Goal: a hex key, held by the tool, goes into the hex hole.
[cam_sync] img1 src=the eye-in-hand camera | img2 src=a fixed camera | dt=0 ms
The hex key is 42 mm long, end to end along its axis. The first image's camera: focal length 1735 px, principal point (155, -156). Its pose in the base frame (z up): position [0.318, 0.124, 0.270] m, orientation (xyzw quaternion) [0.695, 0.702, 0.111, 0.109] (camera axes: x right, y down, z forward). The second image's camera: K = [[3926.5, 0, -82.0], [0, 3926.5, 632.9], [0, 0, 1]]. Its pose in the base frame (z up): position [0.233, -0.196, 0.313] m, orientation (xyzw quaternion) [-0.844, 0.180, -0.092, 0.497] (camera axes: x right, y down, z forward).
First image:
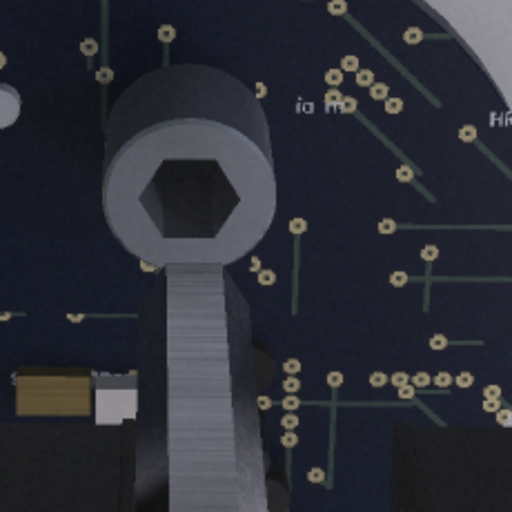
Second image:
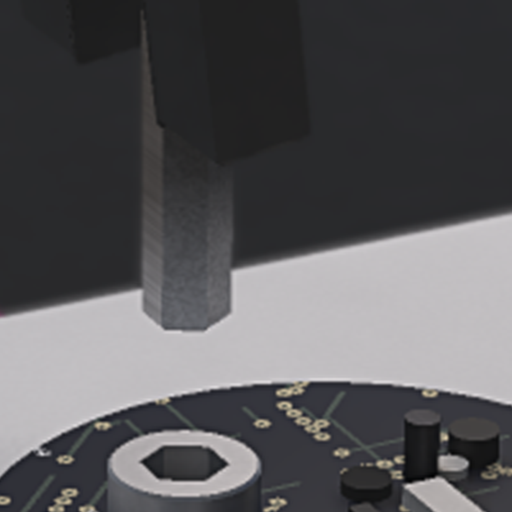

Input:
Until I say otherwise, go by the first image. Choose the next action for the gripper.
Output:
It's lined up and straight, so push it straight in.
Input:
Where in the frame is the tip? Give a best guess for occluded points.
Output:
(193, 301)
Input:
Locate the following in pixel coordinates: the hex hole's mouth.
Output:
(189, 199)
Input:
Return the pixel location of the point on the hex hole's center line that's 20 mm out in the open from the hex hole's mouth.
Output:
(194, 324)
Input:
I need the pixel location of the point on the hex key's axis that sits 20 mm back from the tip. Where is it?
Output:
(199, 457)
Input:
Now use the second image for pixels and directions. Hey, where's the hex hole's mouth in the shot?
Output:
(184, 463)
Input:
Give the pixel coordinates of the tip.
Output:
(186, 316)
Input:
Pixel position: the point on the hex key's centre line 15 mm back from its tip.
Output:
(187, 179)
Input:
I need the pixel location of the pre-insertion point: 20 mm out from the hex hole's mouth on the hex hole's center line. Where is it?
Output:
(186, 286)
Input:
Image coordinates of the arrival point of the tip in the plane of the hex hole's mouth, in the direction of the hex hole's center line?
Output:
(184, 463)
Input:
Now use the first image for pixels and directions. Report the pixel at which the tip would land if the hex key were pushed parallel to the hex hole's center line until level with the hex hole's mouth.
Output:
(189, 199)
